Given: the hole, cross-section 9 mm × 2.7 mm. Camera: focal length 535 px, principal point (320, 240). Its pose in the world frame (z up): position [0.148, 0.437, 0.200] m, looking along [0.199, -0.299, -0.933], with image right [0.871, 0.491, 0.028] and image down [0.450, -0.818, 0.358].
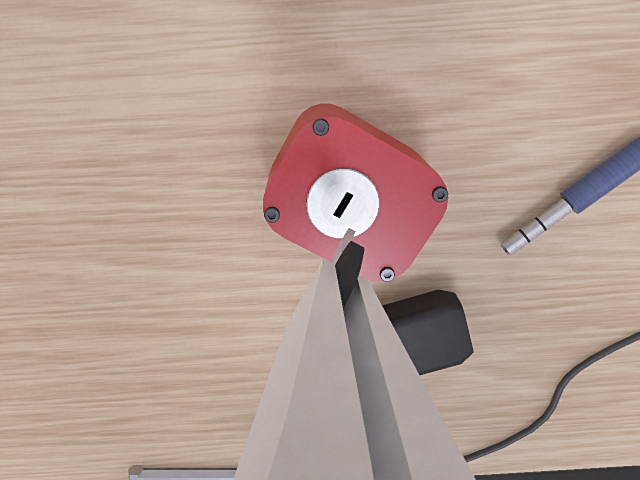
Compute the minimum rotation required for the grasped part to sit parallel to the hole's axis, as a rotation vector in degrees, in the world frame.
[-5, 9, 0]

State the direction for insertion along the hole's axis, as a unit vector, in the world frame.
[0.00, 0.00, -1.00]

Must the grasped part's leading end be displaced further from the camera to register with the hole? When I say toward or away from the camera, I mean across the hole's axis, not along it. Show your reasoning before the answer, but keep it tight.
Tip at (347, 236), hole at (343, 205)
Gap along the axis ≈ 19.1 mm
Pushed straight in, it lands at (342, 215)
Its miss has a component of 10.4 px further from the camera
Scale that way ≈ 2.96 px/mm
Offset = 10.4 / 2.96 = 3.5 mm
=> No

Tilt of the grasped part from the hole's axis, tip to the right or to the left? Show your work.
Tip at (347, 236)
20 mm back along its center line: (339, 263)
If it were straight, that would be at (353, 264)
The difference has a component of 13.5 px to the left
At about 3.93 px/mm, that's 13.5 / 3.93 = 3.4 mm
Its back end leans asin(3.4 / 20) = 10° that way, so its tip points to the right
=> Right

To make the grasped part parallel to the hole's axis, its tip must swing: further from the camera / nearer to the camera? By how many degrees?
Nearer, 3°

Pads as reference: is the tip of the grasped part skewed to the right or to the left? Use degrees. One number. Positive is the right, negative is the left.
9

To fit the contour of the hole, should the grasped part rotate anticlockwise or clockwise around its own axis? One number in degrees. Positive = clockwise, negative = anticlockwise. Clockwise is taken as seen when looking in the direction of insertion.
3

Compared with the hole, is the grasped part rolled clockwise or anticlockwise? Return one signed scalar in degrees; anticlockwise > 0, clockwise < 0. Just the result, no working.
3

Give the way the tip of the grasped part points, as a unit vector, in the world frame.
[0.16, 0.08, -0.98]
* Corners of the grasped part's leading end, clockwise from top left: (346, 231), (352, 234), (348, 242), (341, 238)
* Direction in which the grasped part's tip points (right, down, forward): [0.15, -0.35, 0.93]
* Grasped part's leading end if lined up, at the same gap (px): (347, 224)
